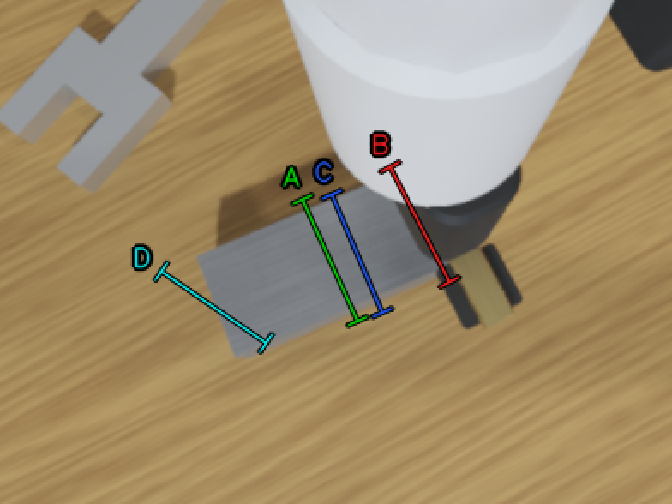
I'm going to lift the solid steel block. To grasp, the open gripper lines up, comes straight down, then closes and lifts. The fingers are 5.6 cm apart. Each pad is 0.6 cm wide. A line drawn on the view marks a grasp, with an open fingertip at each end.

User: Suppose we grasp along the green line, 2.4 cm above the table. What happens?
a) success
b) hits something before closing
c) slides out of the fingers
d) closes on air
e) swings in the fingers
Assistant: a
